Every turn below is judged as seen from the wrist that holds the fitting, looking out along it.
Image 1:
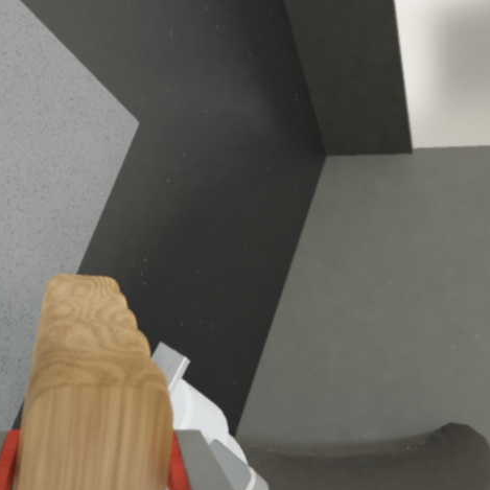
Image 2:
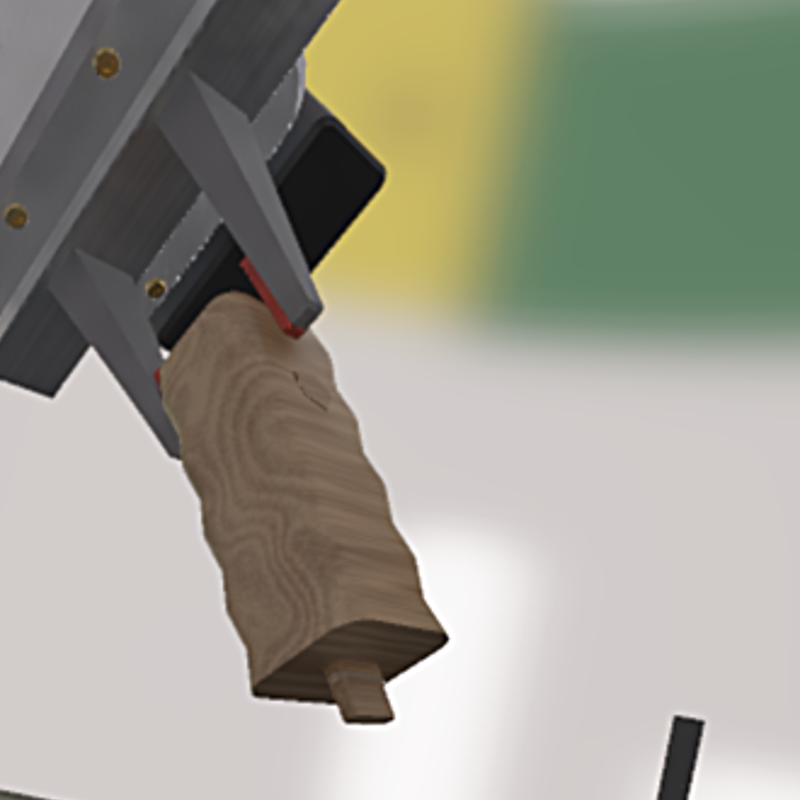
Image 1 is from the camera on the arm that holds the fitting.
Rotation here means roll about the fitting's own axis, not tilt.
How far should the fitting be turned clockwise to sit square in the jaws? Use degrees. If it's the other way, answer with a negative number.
-4

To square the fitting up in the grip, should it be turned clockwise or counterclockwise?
counterclockwise
